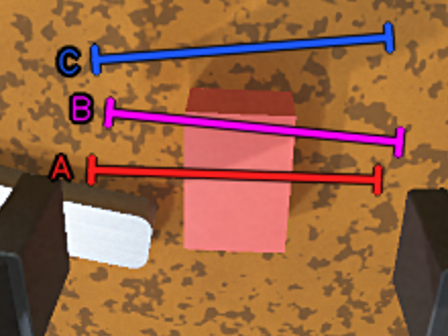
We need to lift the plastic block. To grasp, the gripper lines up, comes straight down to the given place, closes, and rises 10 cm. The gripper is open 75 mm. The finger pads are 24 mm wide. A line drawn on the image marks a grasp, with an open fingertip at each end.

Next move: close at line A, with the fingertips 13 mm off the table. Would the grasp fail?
No
